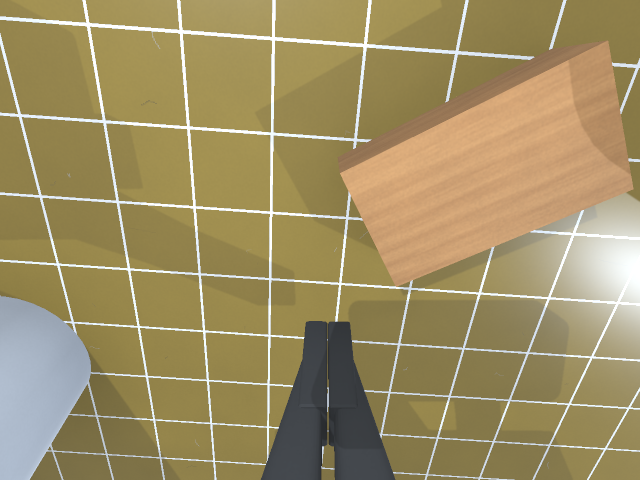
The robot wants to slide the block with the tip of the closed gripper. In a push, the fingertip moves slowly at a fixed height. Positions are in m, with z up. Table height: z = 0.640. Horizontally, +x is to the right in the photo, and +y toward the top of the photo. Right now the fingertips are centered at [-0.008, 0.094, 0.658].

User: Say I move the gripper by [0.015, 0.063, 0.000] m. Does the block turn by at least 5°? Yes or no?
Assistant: Yes
